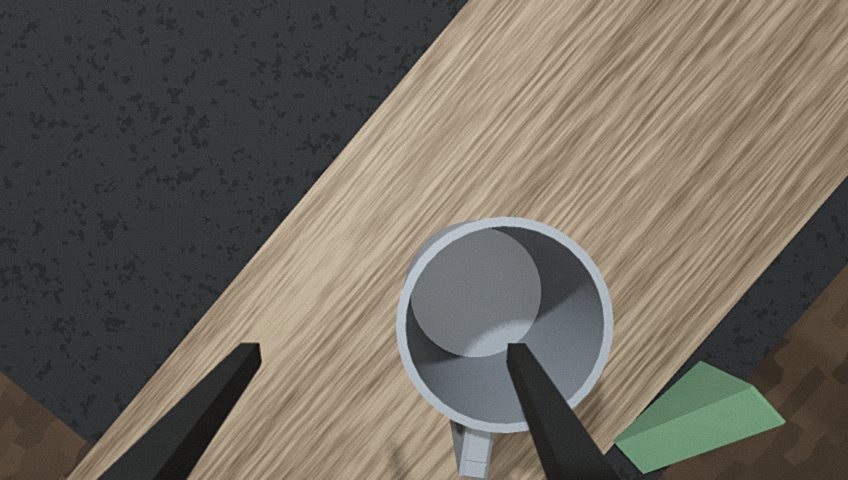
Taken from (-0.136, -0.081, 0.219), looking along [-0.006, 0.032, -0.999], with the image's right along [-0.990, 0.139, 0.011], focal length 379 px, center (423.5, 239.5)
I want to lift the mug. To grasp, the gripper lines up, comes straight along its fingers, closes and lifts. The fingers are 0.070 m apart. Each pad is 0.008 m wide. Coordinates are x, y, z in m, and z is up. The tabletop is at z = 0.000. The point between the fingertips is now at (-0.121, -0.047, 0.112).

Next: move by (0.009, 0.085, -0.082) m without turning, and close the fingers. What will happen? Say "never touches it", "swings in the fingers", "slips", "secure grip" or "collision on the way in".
never touches it
